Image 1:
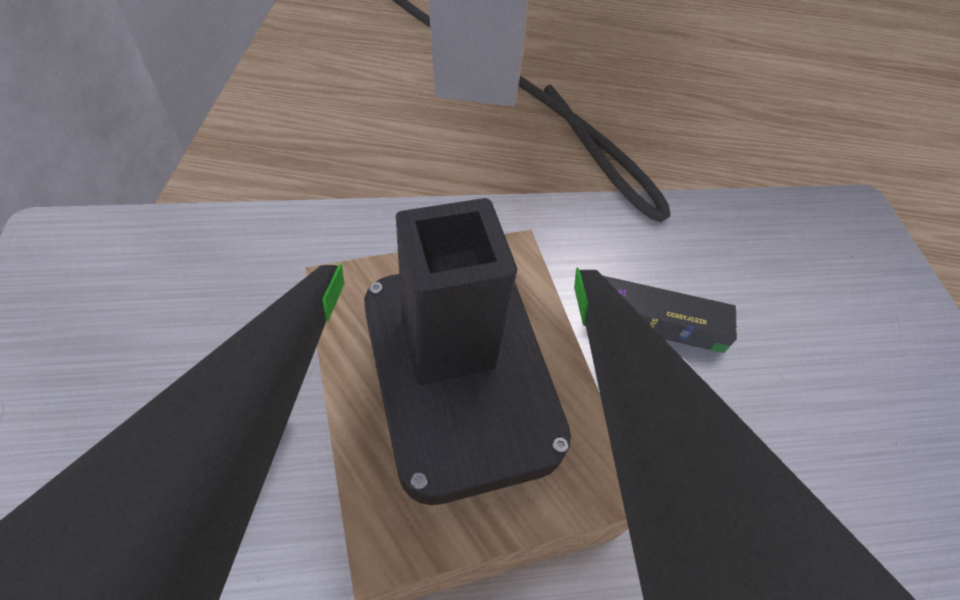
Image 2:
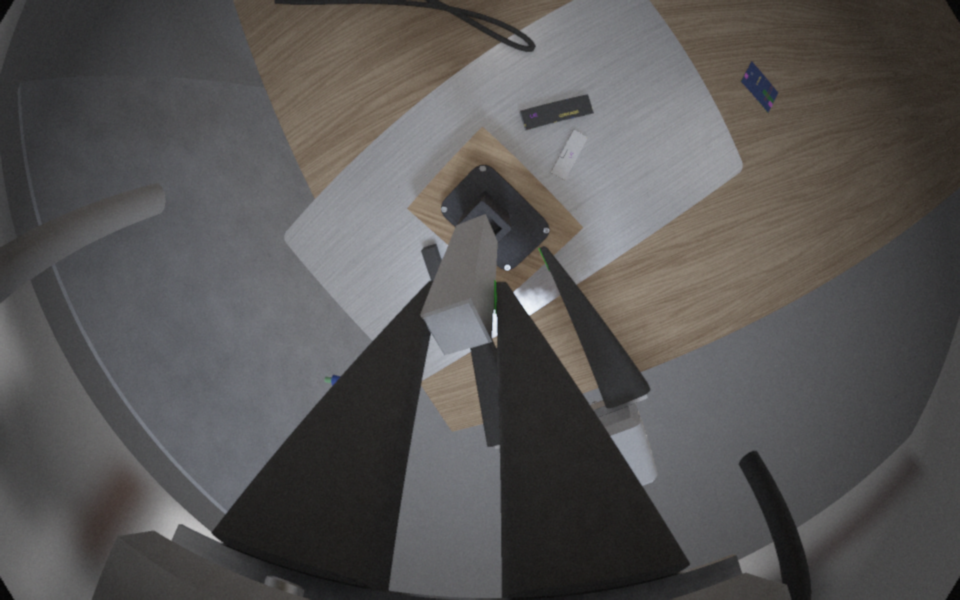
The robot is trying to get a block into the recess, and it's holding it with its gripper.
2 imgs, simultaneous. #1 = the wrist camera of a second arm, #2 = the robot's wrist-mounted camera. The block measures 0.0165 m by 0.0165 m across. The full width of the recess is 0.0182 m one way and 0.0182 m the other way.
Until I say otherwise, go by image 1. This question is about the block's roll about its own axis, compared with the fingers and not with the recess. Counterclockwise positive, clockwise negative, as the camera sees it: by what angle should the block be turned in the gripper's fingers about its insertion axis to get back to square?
-23.6°

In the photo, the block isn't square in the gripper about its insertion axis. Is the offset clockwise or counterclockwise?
Counterclockwise

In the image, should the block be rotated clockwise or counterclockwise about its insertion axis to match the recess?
counterclockwise

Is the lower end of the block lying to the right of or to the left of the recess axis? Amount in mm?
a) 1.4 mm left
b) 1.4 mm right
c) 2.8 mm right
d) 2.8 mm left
c

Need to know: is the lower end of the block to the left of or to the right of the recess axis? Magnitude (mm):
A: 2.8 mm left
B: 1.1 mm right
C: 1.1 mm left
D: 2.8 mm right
D

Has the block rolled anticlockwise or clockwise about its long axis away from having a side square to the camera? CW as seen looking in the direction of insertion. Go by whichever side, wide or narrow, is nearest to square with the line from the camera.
clockwise

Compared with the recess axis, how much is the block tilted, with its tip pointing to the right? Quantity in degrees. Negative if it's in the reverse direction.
3.5

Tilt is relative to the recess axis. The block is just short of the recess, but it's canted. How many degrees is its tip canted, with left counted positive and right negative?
-3.5°

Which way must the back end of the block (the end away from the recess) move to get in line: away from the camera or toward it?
Away from the camera

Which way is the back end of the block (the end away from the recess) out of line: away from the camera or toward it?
Toward it

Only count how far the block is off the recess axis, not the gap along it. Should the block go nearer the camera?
Yes

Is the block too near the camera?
No
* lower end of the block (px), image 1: (480, 77)
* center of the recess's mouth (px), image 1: (455, 241)
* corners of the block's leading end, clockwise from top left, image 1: (452, 51), (519, 58), (510, 106), (440, 98)
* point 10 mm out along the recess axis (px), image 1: (457, 216)
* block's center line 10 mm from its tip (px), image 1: (481, 36)
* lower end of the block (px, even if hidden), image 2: (477, 233)
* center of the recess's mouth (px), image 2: (482, 229)
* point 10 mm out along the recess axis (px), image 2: (482, 232)
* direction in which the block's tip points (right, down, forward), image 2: [0.06, -0.50, 0.86]
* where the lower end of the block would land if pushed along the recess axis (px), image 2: (481, 216)
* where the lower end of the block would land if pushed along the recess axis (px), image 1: (467, 220)
